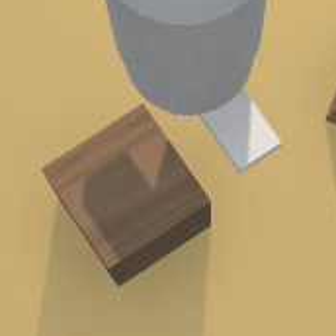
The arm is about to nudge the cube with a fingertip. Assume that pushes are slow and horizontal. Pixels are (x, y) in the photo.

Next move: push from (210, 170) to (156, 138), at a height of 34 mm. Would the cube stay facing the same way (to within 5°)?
No

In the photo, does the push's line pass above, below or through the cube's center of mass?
Above it

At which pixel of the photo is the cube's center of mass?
(130, 199)

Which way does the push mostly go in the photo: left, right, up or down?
left
